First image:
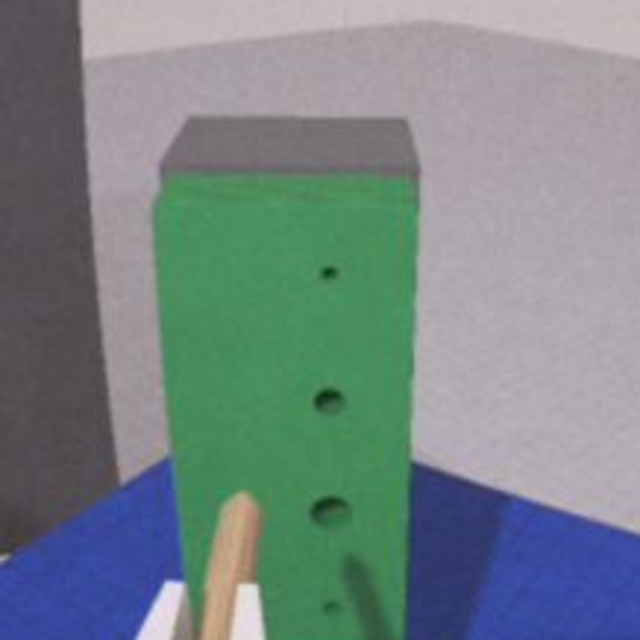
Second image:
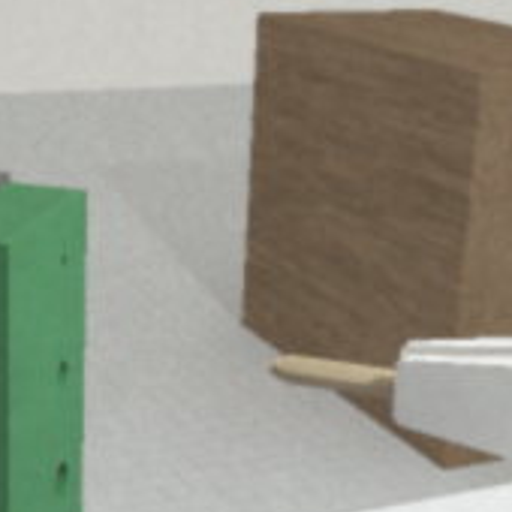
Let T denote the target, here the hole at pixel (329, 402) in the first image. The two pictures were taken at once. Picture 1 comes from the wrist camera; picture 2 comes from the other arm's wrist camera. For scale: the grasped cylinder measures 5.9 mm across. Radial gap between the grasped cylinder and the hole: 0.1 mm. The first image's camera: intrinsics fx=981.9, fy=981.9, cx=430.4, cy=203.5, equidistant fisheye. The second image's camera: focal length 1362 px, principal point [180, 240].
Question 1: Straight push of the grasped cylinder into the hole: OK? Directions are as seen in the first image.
No. Tilt the grasped cylinder's back end 2° right, pivoting on its leading end. Move the grasped cylinder 13 mm right and 12 mm away from the camera. Then guide it straight in.
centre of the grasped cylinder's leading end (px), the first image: [244, 499]
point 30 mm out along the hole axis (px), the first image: [329, 492]
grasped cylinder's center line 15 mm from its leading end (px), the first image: [231, 567]
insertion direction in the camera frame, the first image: [-0.09, -0.32, 0.94]
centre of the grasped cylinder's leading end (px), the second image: [271, 366]
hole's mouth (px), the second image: [62, 373]
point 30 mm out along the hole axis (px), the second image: [189, 391]
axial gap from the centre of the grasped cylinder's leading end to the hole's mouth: 50 mm
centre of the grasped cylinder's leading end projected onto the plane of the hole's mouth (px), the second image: [44, 337]
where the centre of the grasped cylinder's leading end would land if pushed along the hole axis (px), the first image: [265, 341]

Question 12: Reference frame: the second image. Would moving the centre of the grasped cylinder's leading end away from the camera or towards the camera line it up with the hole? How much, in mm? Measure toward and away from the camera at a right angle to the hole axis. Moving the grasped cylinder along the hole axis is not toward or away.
16 mm away

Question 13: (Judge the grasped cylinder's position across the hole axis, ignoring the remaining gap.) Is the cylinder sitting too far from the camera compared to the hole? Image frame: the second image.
No
